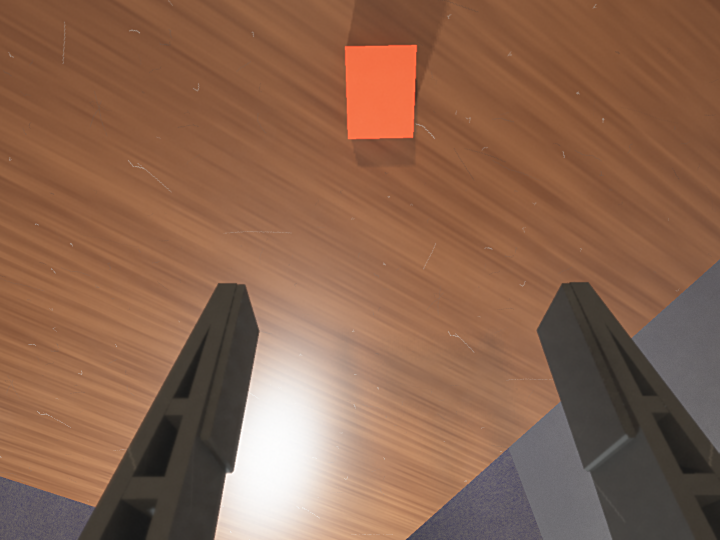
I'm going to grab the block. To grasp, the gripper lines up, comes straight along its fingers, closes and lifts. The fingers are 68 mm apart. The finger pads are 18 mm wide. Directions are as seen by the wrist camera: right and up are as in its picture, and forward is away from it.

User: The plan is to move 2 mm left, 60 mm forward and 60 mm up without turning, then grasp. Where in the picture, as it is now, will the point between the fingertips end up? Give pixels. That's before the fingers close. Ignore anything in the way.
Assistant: (378, 132)

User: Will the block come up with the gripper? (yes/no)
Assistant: no
